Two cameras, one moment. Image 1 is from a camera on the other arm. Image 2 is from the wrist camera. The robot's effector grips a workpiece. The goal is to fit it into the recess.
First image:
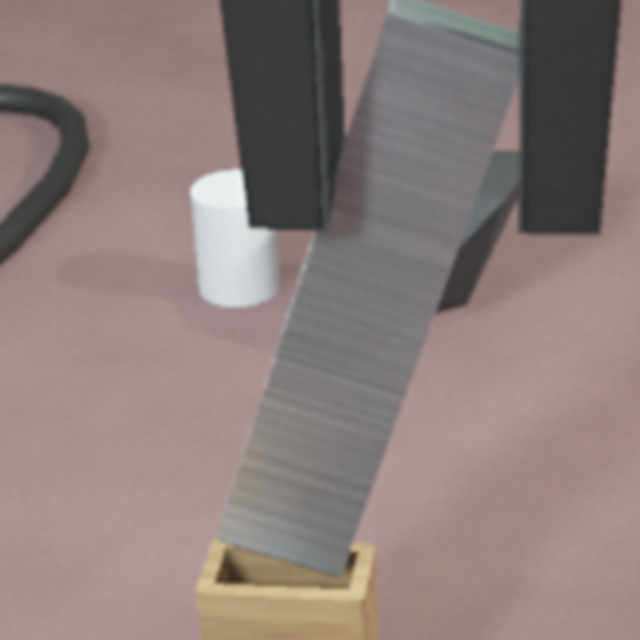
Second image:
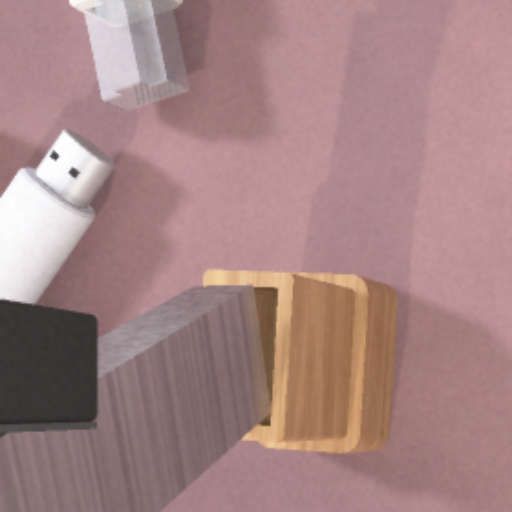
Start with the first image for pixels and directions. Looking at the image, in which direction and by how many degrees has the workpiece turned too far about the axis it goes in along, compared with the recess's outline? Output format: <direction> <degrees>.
counterclockwise 2.9

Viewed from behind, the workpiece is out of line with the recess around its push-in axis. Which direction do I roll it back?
Clockwise

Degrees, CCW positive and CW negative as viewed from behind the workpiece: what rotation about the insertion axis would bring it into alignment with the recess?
-2.9°

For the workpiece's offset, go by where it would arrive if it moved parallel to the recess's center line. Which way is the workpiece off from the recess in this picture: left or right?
left

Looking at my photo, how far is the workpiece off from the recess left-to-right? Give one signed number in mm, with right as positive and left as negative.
-1 mm

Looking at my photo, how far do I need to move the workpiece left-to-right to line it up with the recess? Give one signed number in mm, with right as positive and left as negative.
+1 mm

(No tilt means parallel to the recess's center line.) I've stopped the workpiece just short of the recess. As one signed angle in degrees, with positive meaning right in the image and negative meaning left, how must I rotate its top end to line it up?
-19.9°

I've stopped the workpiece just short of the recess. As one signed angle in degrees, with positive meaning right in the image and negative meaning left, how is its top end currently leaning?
19.9°

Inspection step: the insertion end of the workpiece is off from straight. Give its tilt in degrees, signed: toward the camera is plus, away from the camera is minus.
2.4°
